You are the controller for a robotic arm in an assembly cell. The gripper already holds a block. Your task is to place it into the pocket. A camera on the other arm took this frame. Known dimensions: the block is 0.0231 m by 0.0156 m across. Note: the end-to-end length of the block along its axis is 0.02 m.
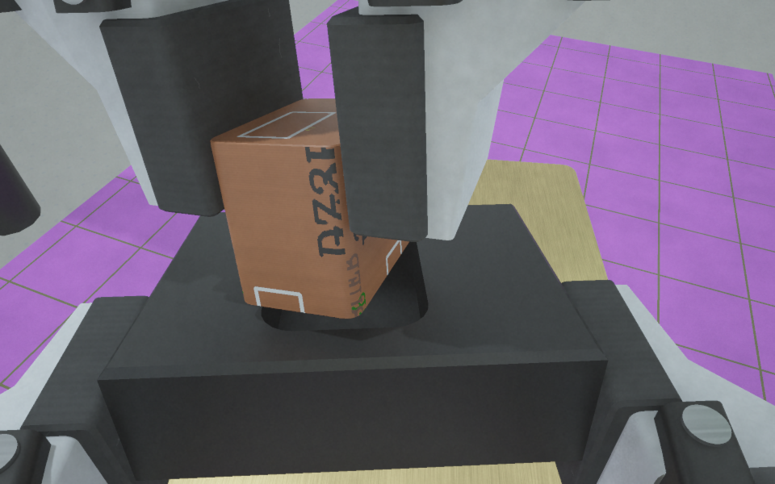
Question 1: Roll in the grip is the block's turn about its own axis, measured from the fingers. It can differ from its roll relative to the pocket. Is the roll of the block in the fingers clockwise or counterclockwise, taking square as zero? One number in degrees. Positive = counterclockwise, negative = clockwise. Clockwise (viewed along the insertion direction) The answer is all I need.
0
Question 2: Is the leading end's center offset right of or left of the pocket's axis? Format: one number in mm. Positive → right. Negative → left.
-2
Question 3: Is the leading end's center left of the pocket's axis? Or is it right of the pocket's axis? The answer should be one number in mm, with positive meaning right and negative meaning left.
-2
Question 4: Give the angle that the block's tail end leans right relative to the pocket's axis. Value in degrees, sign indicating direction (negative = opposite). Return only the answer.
-2
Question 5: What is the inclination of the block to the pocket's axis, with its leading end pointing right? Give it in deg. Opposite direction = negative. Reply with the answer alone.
2
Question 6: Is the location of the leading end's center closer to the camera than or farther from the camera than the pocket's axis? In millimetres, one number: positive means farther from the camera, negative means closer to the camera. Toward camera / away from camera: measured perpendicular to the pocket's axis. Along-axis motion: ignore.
-4
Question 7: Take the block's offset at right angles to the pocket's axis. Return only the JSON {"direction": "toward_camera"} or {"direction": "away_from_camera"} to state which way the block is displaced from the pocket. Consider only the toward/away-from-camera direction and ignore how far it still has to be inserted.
{"direction": "toward_camera"}
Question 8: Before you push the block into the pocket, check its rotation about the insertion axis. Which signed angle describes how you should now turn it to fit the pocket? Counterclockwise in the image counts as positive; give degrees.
+21°
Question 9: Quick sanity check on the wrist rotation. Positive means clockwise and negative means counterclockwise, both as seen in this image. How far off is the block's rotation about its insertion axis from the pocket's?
21°
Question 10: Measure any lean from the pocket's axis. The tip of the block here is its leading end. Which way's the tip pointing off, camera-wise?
Toward the camera.
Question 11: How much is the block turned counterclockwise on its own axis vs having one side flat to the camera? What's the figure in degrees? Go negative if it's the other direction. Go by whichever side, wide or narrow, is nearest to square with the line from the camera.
-27
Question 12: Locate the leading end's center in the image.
(335, 265)
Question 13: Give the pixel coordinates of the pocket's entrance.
(347, 266)
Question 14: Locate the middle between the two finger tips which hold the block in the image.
(326, 179)
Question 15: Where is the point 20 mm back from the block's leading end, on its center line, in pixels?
(318, 117)
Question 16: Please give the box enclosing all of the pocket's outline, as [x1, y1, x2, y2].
[254, 219, 432, 332]
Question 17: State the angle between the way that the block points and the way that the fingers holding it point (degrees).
5°
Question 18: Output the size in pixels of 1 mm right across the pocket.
6.9
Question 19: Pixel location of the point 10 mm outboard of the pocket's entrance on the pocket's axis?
(343, 203)
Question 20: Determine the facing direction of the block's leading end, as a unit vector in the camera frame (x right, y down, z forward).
[0.06, 0.90, 0.44]
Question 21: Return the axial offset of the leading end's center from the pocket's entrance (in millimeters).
3 mm
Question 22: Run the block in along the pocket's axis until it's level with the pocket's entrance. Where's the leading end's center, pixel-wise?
(336, 281)
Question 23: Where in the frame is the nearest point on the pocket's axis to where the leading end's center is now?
(346, 250)
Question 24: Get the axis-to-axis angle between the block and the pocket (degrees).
4°
